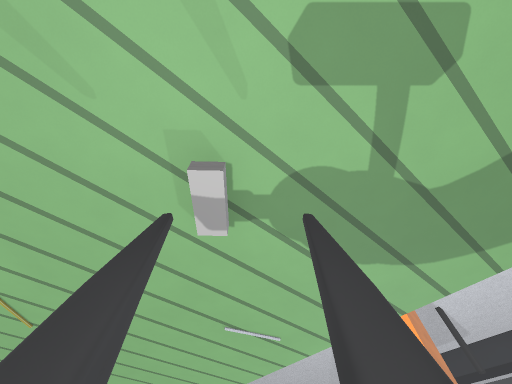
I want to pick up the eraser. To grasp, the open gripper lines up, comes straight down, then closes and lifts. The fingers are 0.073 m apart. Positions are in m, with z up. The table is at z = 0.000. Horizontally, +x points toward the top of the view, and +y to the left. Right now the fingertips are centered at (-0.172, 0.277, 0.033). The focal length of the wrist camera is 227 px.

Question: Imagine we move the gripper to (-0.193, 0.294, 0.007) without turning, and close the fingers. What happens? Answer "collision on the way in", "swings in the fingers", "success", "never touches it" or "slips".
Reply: success

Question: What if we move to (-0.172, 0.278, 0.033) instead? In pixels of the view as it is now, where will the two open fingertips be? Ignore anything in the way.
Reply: (171, 216) and (302, 216)

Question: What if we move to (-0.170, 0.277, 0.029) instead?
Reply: (173, 209) and (302, 209)

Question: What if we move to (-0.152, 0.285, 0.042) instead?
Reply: (140, 197) and (294, 197)

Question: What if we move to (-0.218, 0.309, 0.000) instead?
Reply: (156, 234) and (248, 234)

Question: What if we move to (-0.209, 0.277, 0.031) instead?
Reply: (184, 258) and (296, 258)
